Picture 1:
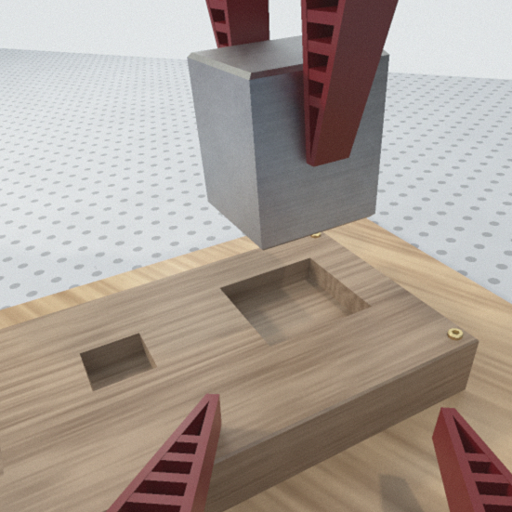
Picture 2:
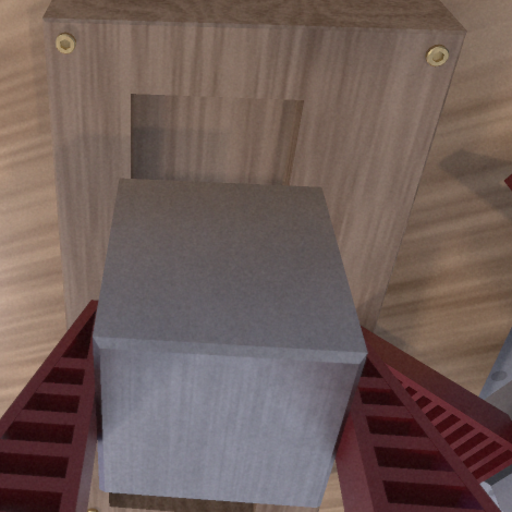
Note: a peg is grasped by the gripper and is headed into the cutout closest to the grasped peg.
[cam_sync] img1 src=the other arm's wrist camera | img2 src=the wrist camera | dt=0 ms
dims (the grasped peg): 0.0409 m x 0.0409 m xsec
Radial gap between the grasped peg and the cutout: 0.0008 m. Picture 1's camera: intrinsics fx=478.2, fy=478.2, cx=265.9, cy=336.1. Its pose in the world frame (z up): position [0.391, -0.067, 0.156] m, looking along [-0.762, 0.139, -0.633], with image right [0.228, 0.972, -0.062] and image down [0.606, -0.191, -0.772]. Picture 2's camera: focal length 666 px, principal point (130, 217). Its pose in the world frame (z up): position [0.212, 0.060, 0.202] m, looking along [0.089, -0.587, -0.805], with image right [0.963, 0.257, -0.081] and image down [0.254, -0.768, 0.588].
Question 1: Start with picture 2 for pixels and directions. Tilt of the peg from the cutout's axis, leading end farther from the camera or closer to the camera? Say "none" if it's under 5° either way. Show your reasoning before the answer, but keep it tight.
Leading end at (212, 256)
30 mm back along its center line: (215, 358)
If it were straight, that would be at (214, 358)
The difference has a component of 0.1 px farther from the camera
At about 3.68 px/mm, that's 0.1 / 3.68 = 0.0 mm
Its rear end leans asin(0.0 / 30) = 0° that way
Final answer: none

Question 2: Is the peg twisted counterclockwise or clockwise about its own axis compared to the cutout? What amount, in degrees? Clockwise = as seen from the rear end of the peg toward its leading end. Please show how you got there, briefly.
Across its leading end, its midline runs from (125, 252) to (299, 261)
Matched to the cutout, that would run from (125, 252) to (299, 261)
So it's rolled about 0°
Final answer: 0°

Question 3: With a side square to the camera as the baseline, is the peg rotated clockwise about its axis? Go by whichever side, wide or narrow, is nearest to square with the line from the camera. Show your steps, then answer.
Across its leading end, its midline runs from (125, 252) to (299, 261)
Square to the camera, that would run from (126, 258) to (300, 254)
So it's rolled about 6° clockwise
Final answer: Yes

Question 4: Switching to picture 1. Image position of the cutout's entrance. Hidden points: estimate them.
(292, 296)

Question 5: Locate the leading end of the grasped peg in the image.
(287, 210)

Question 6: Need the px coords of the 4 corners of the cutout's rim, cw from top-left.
(219, 288), (309, 257), (371, 306), (269, 346)

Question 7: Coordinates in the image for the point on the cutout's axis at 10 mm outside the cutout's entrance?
(291, 274)

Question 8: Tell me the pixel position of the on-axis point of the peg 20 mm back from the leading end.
(285, 150)

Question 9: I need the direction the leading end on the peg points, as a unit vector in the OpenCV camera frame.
[0.06, 0.77, 0.63]

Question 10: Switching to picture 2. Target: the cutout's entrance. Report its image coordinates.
(210, 170)

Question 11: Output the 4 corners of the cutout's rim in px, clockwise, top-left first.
(130, 93), (304, 100), (280, 237), (130, 230)

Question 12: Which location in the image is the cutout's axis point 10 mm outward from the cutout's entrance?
(211, 191)

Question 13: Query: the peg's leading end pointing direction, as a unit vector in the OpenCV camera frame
[0.08, -0.59, 0.80]

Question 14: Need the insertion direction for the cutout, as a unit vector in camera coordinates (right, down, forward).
[0.08, -0.59, 0.80]

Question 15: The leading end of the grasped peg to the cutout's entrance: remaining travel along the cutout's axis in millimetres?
35.3 mm

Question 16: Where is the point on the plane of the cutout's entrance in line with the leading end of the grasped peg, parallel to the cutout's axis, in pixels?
(209, 172)

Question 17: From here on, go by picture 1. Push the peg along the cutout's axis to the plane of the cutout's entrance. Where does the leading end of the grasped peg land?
(290, 297)
